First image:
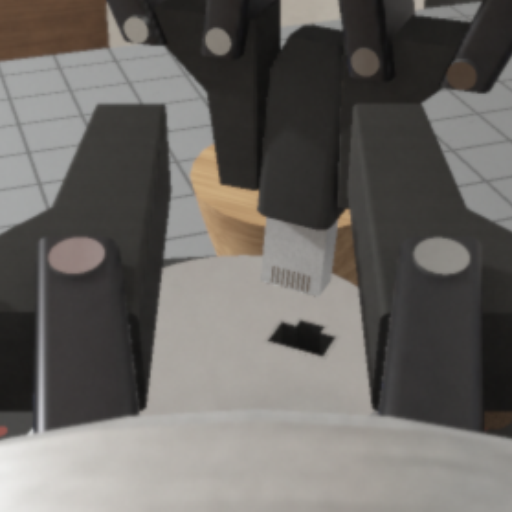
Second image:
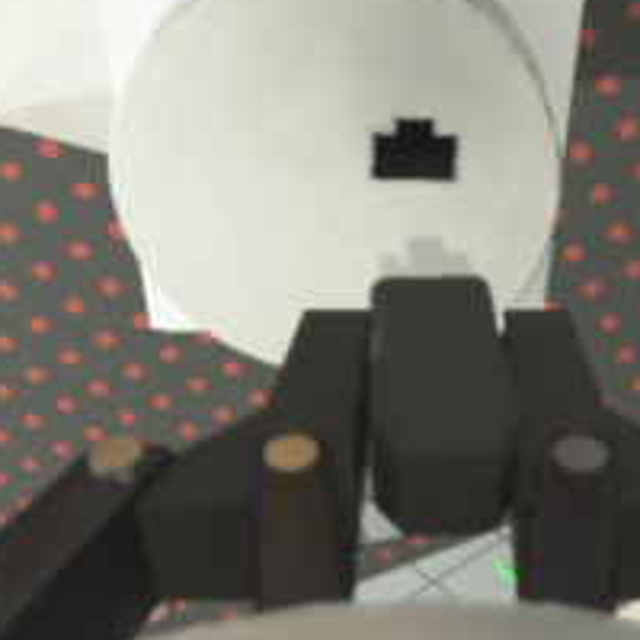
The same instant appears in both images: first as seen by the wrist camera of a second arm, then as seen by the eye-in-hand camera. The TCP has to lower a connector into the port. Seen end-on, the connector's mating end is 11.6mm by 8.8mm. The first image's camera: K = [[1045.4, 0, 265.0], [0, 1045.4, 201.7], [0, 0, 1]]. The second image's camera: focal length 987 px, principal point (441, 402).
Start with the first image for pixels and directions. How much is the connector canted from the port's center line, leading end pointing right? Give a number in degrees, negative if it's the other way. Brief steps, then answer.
Leading end at (295, 282)
30 mm back along its center line: (312, 132)
If it were straight, that would be at (299, 138)
The difference has a component of 13.2 px right
At about 5.76 px/mm, that's 13.2 / 5.76 = 2.3 mm
Its back end leans asin(2.3 / 30) = 4° that way, so its leading end points left
=> -4
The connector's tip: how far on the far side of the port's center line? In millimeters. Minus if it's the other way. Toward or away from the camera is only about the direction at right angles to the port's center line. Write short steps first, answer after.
The first image: leading end at (295, 282), port at (301, 339)
The second image: leading end at (423, 275), port at (414, 157)
Let g be the gap along the axis, d the offset away from the first image's camera, and s the offset to the right in the first image
s ≈ -1.5 mm
In the first image it looks 10.5 mm out along the axis: 0.79 g + 0.61 d = 10.5
In the second image it looks 15.0 mm out along the axis: 0.42 g - 0.85 d - 0.31 s = 15.0
Solving: g = 19.2 mm, d = -7.6 mm
=> -7.6
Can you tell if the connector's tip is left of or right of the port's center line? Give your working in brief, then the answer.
Leading end at (295, 282), port at (301, 339)
Gap along the axis ≈ 19.3 mm
Pushed straight in, it lands at (293, 363)
Its miss has a component of 7.7 px left
Scale that way ≈ 5.02 px/mm
Offset = 7.7 / 5.02 = 1.5 mm
=> left
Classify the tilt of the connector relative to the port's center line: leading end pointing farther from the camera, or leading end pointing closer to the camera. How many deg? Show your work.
If it were straight, the connector would be seen about 55° from end-on
It's seen about 61° from end-on
Its back end leans 61 - 55 = 6° farther from the camera, so its leading end points closer to the camera
=> closer, 6 degrees
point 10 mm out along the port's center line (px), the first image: (303, 298)
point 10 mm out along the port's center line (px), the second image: (414, 189)
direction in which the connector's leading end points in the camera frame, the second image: [-0.06, -0.52, 0.85]
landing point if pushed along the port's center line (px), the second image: (422, 206)
